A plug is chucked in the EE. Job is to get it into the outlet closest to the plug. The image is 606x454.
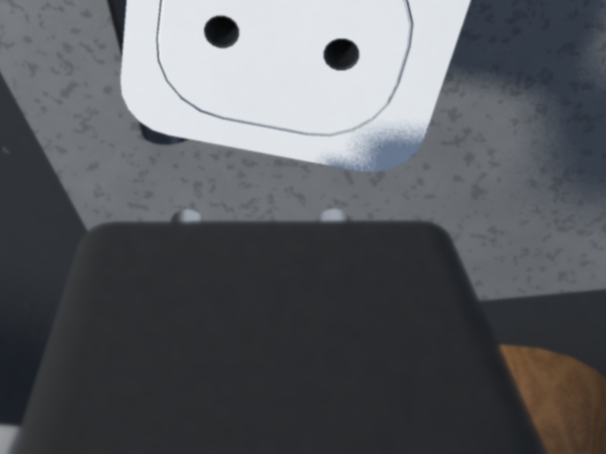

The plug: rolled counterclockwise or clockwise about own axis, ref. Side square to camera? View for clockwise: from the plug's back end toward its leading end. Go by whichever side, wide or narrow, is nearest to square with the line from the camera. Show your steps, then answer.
Across its leading end, its midline runs from (171, 221) to (348, 220)
Square to the camera, that would run from (171, 225) to (348, 215)
So it's rolled about 4° clockwise
Answer: clockwise

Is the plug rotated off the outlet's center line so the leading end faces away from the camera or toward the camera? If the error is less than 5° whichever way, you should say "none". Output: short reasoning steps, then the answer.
If it were straight, the plug would be seen about 39° from end-on
It's seen about 36° from end-on
Its back end leans 39 - 36 = 3° toward the camera, so its leading end points away from the camera
Answer: none

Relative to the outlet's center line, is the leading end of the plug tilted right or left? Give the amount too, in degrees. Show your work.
Leading end at (260, 220)
30 mm back along its center line: (270, 411)
If it were straight, that would be at (232, 422)
The difference has a component of 35.8 px right
At about 10.7 px/mm, that's 35.8 / 10.7 = 3.3 mm
Its back end leans asin(3.3 / 30) = 6° that way, so its leading end points left
Answer: left, 6°

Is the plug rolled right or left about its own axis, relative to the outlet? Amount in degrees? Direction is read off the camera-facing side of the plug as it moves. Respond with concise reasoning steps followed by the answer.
Across its leading end, its midline runs from (171, 221) to (348, 220)
Matched to the outlet, that would run from (171, 210) to (346, 231)
So it's rolled about 9° left
Answer: left, 9°

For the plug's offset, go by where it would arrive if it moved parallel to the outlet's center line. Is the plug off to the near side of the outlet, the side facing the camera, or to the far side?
far

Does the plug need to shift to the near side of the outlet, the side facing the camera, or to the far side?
near
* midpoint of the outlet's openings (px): (281, 43)
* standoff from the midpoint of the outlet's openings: 28.1 mm
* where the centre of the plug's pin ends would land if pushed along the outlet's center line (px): (274, 112)
